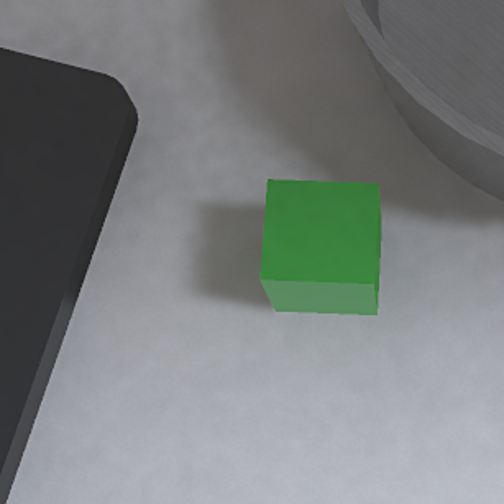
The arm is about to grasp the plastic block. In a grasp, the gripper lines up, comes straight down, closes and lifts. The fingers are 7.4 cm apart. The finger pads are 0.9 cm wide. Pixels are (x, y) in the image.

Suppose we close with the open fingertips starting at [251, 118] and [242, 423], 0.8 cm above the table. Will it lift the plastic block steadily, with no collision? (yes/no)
no
